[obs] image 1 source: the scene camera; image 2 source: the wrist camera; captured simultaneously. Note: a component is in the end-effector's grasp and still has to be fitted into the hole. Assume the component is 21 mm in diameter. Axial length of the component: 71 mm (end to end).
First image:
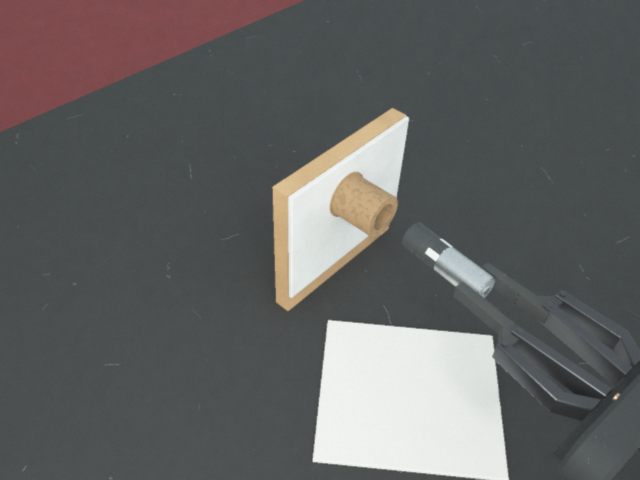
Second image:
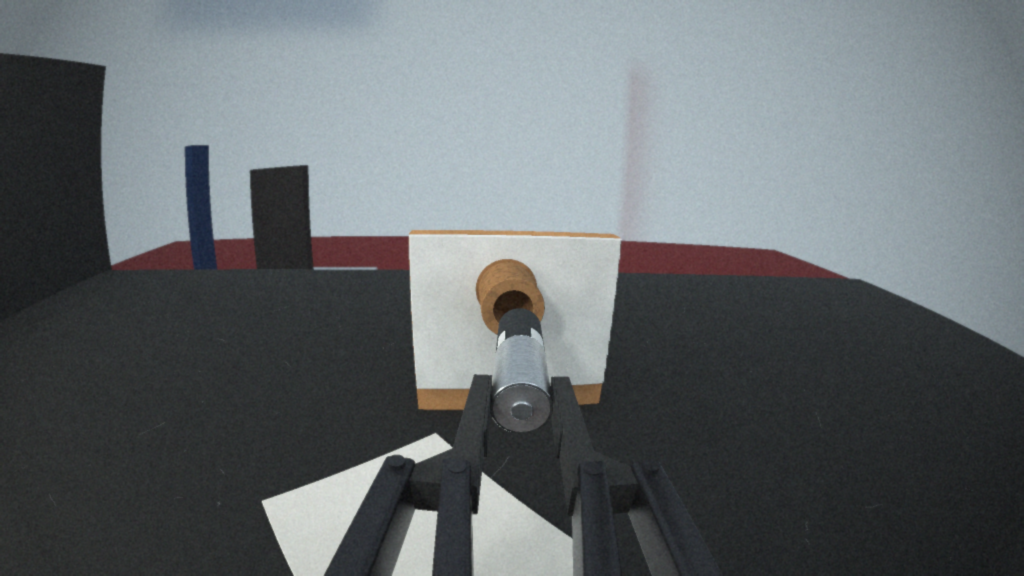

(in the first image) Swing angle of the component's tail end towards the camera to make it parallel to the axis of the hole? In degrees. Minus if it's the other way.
-5.0
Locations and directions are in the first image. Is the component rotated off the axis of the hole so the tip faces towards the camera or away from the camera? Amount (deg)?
Away, 5.0 degrees
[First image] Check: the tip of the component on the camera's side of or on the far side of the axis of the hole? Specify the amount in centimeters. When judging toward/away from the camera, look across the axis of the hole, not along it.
Camera's side, 0.02 cm
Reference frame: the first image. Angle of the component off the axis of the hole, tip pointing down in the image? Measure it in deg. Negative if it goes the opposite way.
-5.0
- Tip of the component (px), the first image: (411, 234)
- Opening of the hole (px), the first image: (383, 217)
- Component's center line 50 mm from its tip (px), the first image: (463, 273)
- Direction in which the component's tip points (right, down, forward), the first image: [-0.65, -0.56, 0.51]
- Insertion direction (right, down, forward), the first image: [-0.74, -0.50, 0.44]
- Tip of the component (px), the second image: (519, 328)
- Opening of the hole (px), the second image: (513, 309)
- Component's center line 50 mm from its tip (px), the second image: (520, 379)
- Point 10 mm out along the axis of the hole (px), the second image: (515, 316)
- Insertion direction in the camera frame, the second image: [-0.13, -0.29, 0.95]
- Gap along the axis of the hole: 2.68 cm
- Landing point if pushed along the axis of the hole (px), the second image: (513, 309)
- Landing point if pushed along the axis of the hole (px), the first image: (383, 216)
